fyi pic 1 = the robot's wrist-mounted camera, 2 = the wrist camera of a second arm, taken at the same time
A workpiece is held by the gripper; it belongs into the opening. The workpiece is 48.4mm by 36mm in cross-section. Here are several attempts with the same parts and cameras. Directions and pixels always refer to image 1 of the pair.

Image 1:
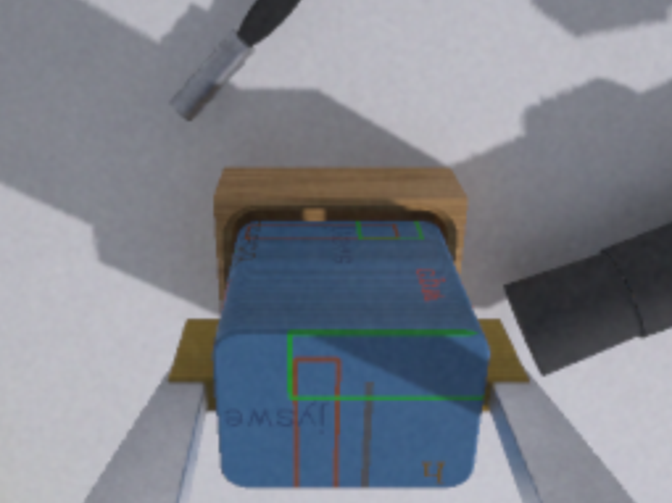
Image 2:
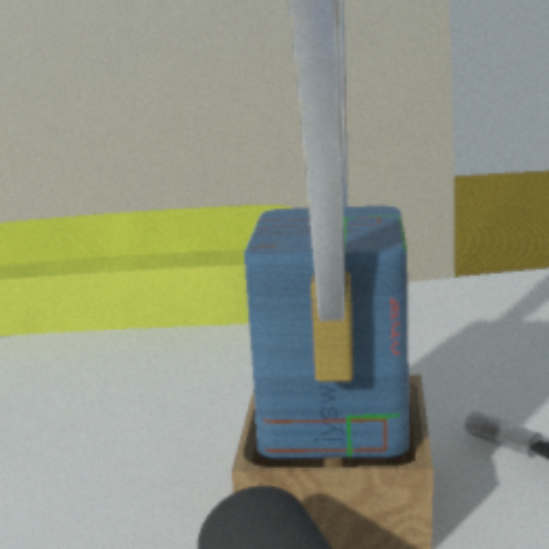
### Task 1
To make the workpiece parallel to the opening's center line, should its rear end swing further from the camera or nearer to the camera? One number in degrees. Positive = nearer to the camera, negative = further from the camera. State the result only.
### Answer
0
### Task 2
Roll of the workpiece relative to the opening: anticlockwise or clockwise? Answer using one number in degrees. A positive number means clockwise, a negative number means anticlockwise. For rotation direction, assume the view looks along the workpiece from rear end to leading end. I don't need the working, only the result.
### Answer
0
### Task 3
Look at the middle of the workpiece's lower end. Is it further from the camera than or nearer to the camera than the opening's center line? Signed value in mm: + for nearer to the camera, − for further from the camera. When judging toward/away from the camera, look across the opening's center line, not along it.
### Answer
0.0

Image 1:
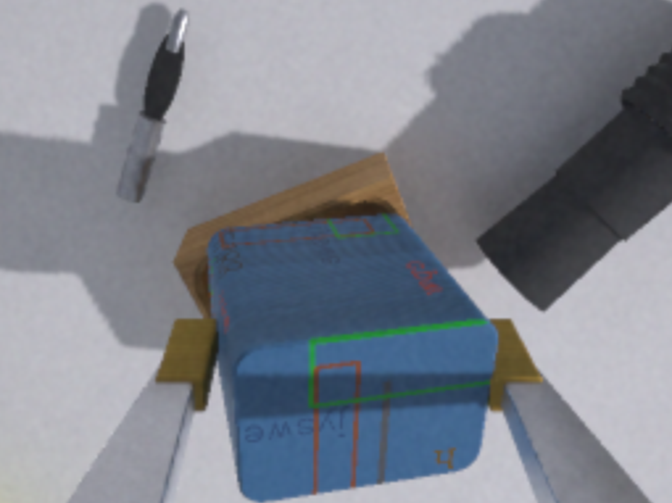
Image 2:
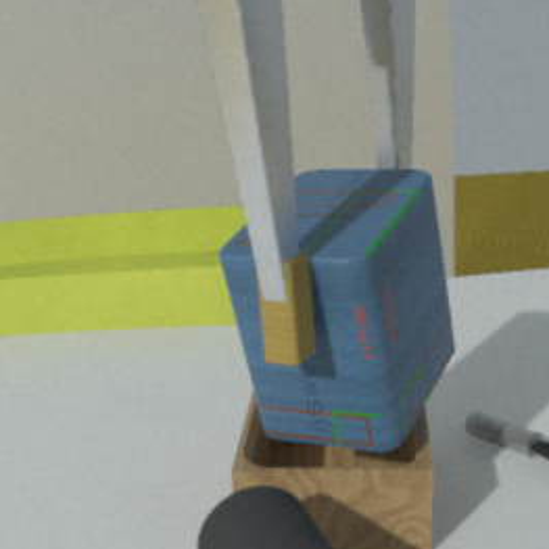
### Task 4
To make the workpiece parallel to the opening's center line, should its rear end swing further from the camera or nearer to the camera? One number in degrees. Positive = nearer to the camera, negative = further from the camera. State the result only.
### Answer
3
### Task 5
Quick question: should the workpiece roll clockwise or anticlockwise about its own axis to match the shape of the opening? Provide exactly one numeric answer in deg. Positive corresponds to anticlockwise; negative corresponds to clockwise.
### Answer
23
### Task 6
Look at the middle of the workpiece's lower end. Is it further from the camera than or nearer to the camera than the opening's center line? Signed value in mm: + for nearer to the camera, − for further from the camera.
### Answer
7.3
